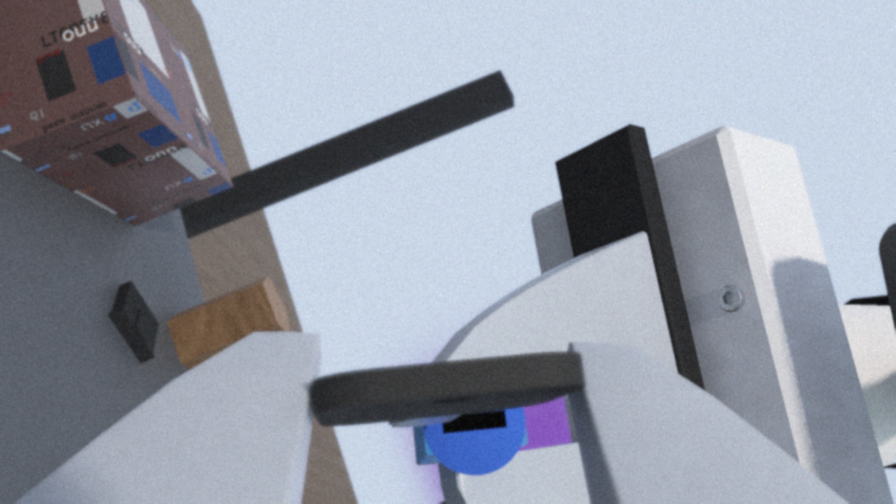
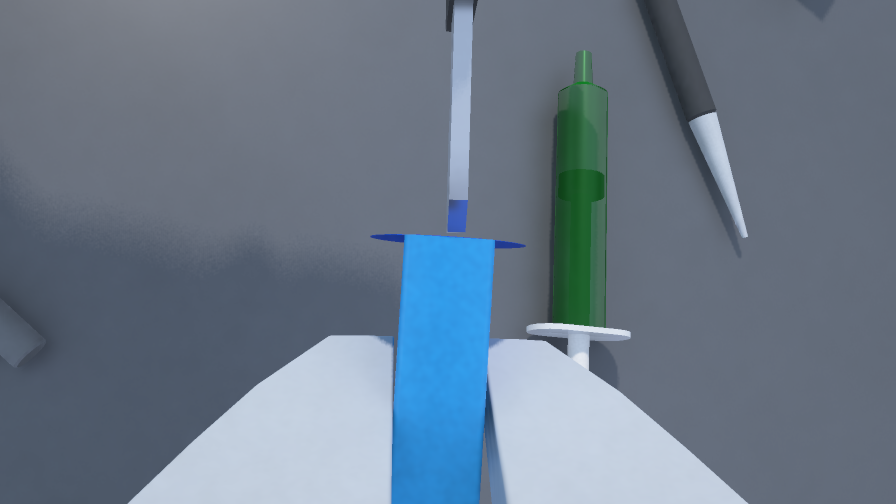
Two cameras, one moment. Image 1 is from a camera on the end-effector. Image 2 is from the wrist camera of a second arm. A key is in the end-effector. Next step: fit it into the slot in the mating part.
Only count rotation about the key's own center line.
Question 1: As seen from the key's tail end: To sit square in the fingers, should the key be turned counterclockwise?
No
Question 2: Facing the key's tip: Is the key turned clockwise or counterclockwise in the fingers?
Clockwise
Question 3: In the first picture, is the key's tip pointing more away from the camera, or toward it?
Away
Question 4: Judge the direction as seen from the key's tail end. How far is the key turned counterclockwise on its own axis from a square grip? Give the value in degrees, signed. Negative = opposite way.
7.6
